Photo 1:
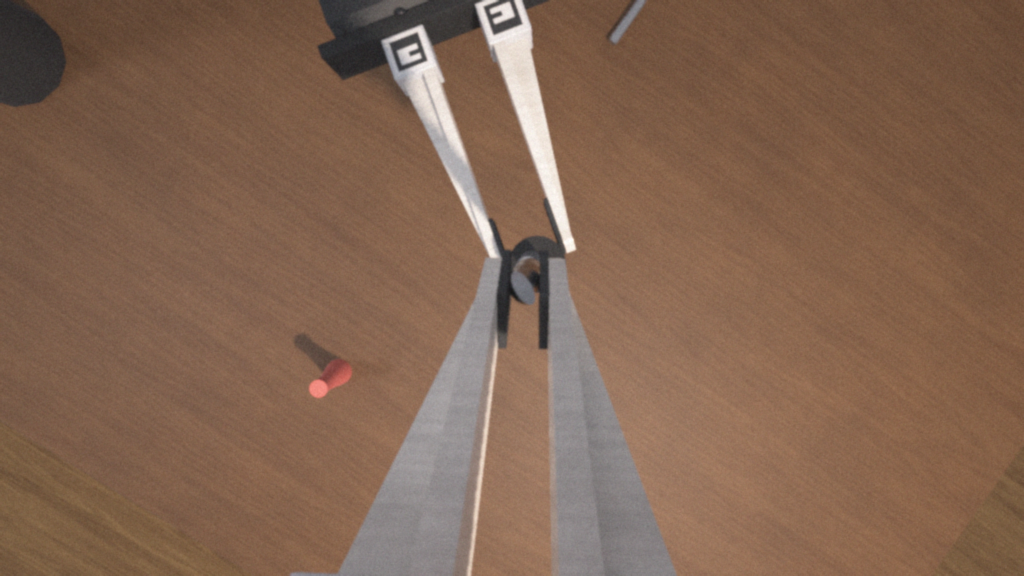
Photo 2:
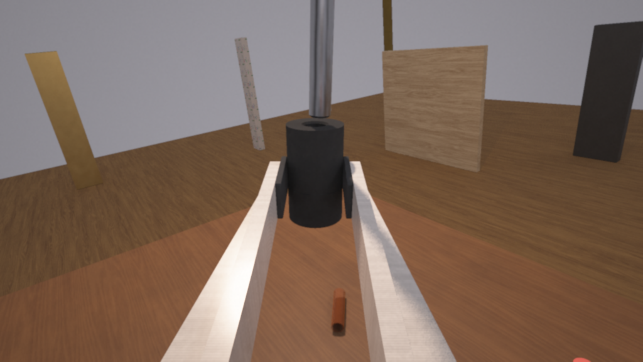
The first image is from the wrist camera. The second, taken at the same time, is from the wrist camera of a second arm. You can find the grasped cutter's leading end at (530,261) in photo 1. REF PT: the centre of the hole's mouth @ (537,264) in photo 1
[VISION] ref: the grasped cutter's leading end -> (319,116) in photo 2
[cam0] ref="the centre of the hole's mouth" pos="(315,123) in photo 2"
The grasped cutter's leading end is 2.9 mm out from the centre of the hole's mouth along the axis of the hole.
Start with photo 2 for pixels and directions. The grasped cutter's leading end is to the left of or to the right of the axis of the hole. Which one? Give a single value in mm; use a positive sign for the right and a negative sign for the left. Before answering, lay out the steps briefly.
Leading end at (319,116), hole at (315,123)
Gap along the axis ≈ 2.9 mm
Pushed straight in, it lands at (319,125)
Its miss has a component of 4.8 px to the right
Scale that way ≈ 2.83 px/mm
Offset = 4.8 / 2.83 = 1.7 mm
Answer: 1.7
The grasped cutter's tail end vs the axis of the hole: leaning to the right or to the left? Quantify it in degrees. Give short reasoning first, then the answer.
Leading end at (319,116)
30 mm back along its center line: (322,22)
If it were straight, that would be at (319,22)
The difference has a component of 2.4 px to the right
At about 3.16 px/mm, that's 2.4 / 3.16 = 0.8 mm
Its tail end leans asin(0.8 / 30) = 2° that way, so its leading end points to the left
Answer: Right, 2 deg
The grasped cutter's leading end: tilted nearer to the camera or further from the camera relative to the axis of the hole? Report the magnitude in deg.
Nearer, 1 deg
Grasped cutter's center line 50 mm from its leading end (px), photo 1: (527,273)
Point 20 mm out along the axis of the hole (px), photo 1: (537,267)
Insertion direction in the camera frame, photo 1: [0.03, -0.09, 1.00]
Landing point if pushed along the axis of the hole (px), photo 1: (530,261)
